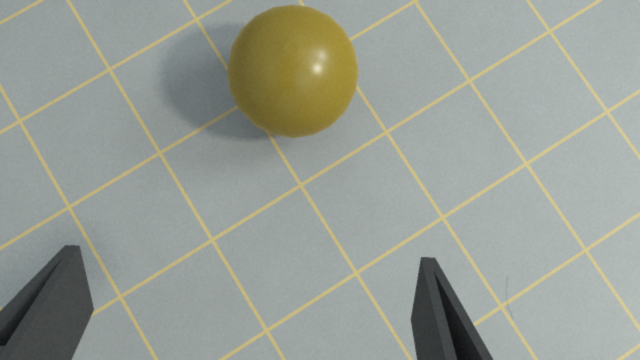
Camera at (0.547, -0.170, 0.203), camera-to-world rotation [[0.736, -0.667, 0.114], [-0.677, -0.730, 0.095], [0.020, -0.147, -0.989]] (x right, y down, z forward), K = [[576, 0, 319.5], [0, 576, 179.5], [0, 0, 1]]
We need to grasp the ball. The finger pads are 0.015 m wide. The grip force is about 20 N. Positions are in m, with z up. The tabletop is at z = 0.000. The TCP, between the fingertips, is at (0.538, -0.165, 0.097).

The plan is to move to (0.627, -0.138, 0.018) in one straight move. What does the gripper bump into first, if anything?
The ball
